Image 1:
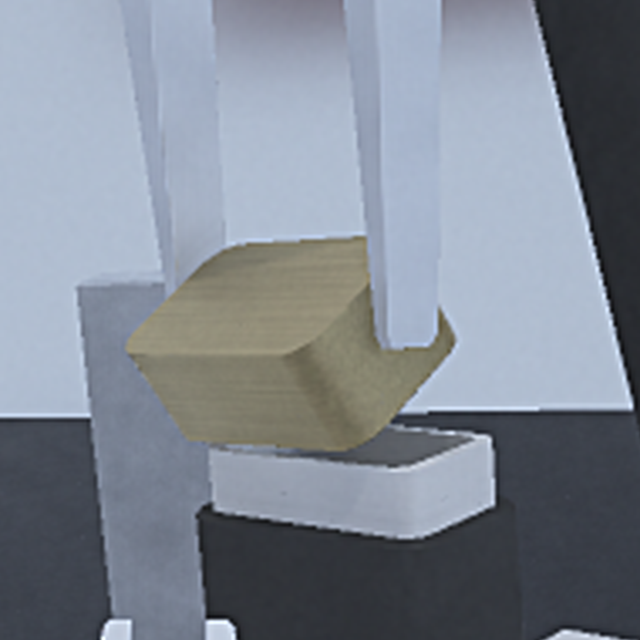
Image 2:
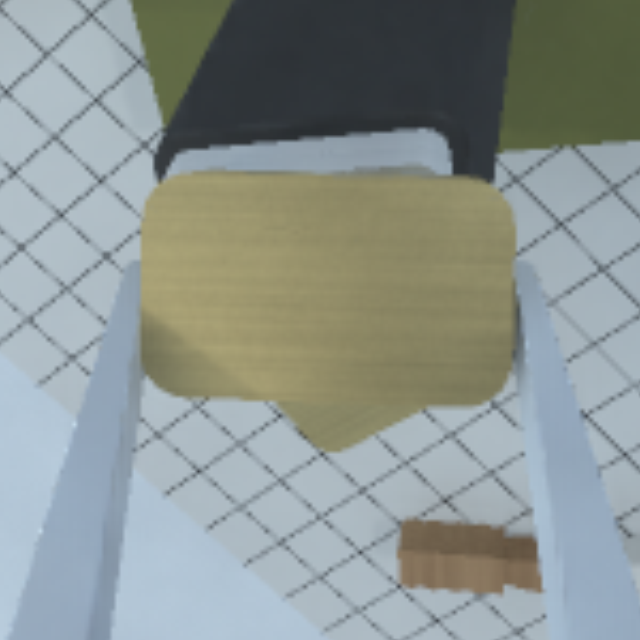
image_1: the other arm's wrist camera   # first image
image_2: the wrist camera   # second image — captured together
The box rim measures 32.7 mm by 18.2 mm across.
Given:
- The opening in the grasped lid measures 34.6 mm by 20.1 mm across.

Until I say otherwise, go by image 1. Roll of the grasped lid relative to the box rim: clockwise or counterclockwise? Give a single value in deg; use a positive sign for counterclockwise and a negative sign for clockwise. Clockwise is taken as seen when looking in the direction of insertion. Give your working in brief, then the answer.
Across its leading end, its midline runs from (261,447) to (367,331)
Matched to the box rim, that would run from (270,447) to (358,331)
So it's rolled about 9° clockwise
Answer: -9

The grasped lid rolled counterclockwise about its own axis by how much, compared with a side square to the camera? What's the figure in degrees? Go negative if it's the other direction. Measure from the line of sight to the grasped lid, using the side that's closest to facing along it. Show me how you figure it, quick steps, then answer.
Across its leading end, its midline runs from (261,447) to (367,331)
Square to the camera, that would run from (239,436) to (392,340)
So it's rolled about 33° counterclockwise
Answer: 33

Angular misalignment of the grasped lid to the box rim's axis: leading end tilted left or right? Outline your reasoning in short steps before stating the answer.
Leading end at (315,388)
10 mm back along its center line: (275,325)
If it were straight, that would be at (308,308)
The difference has a component of 34.0 px left
At about 8.24 px/mm, that's 34.0 / 8.24 = 4.1 mm
Its rear end leans asin(4.1 / 10) = 24° that way, so its leading end points right
Answer: Right

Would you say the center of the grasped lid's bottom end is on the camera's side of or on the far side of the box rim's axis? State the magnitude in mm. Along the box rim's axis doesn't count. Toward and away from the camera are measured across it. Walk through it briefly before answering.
Image 1: leading end at (315,388), box rim at (346,442)
Image 2: leading end at (335,275), box rim at (306,245)
Let g be the gap along the axis, d the offset away from image 1's camera, and s the offset to the right in image 1
s ≈ -3.3 mm
In image 1 it looks 7.0 mm out along the axis: 0.97 g + 0.23 d = 7.0
In image 2 it looks 3.9 mm across the axis (right is positive): 0.9 d - 0.43 s = 3.9
Solving: g = 6.6 mm, d = 2.8 mm
Answer: Far side, 2.8 mm

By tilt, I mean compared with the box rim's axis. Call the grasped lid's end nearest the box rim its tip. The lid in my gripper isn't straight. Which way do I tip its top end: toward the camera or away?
Away from the camera.

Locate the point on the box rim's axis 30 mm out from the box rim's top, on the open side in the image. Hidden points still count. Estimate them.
(327,198)

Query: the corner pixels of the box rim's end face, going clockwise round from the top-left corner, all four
(198,448), (291,415), (500,436), (411,473)

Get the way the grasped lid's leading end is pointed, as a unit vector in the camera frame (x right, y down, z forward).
[0.51, 0.75, 0.42]

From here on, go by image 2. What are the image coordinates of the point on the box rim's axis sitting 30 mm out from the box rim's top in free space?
(253,416)

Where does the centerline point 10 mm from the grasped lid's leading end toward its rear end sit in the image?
(329,284)

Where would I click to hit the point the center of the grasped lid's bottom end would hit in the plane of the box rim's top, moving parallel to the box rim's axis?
(344,243)

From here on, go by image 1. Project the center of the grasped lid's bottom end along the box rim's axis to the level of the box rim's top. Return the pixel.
(319,439)

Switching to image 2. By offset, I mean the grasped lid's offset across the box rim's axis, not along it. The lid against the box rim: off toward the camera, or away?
toward the camera

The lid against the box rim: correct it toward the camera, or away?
away
